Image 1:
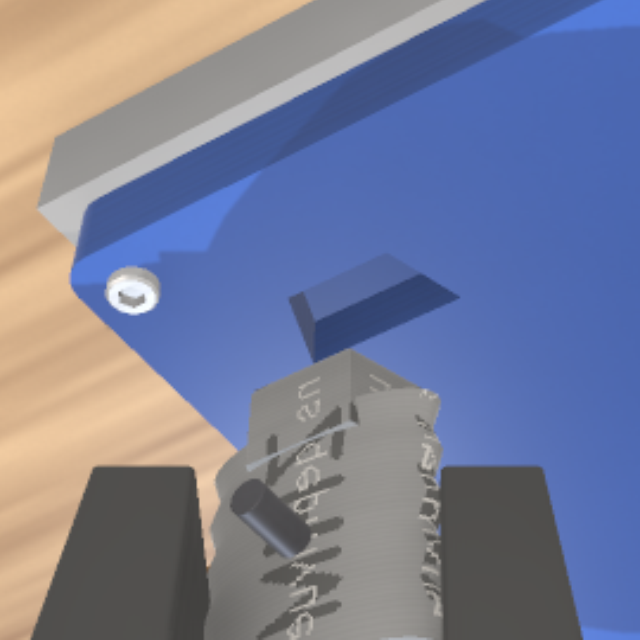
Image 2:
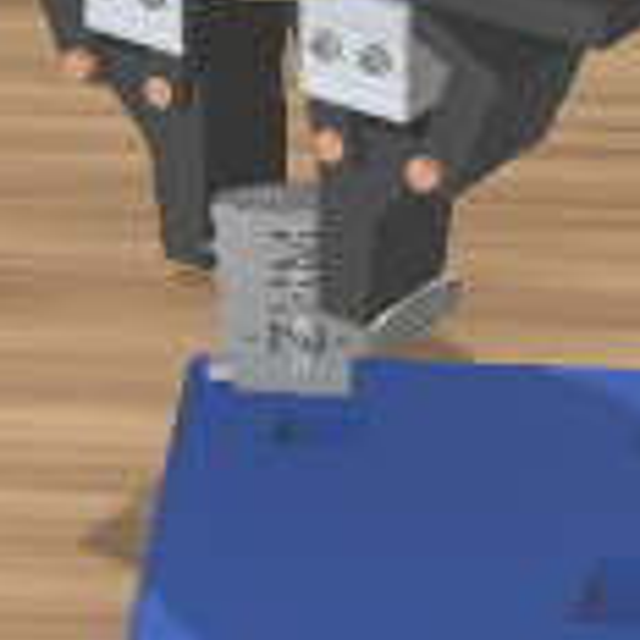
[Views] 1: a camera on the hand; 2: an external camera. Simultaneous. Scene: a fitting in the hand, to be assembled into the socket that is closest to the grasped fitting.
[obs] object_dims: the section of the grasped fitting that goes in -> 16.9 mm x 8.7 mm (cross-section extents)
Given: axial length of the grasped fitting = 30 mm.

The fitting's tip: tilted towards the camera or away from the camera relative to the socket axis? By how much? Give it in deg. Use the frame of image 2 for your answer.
0°
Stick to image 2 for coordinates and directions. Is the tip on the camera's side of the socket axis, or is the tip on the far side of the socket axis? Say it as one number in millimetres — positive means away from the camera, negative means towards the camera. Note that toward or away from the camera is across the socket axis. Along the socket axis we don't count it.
-0.3
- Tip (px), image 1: (326, 394)
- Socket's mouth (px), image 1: (361, 303)
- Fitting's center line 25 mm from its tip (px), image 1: (319, 630)
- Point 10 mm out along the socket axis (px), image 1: (361, 381)
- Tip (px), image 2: (296, 377)
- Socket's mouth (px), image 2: (326, 427)
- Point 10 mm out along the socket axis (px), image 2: (325, 370)
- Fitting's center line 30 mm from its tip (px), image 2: (292, 200)
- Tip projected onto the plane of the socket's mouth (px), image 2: (297, 428)
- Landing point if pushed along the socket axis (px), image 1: (328, 325)
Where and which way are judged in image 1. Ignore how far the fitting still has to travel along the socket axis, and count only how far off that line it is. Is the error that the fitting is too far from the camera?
Yes
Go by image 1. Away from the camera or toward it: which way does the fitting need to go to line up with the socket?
toward
